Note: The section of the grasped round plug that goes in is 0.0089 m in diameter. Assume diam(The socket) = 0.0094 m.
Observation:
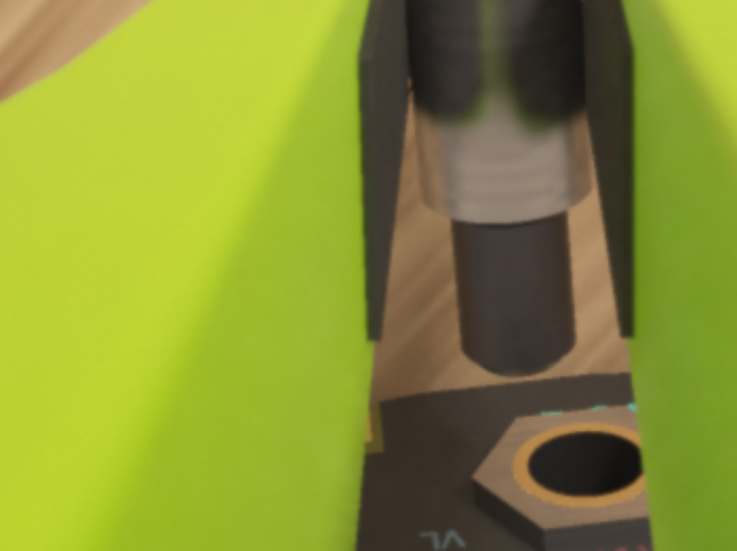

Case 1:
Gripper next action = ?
Shift the grasped round plug 4.7 mm right and 0.9 mm away from the camera. Then guide it straight in.
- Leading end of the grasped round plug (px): [519, 357]
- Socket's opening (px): [586, 463]
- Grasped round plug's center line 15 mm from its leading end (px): [505, 174]
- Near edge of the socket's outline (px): [589, 498]
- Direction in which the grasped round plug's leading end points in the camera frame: [0.07, 0.97, 0.21]
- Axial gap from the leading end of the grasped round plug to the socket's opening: 10.0 mm
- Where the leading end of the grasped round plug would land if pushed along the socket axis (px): [527, 472]
